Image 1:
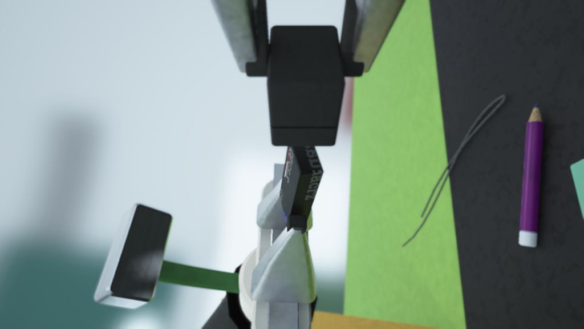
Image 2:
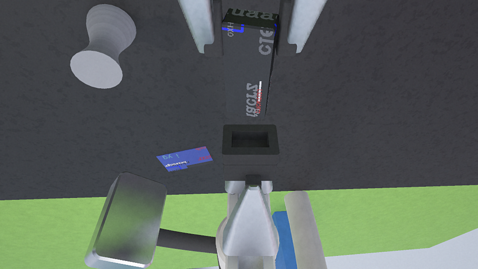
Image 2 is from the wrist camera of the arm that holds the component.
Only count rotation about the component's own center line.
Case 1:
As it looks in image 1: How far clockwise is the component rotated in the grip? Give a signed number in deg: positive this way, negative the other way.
-14.0
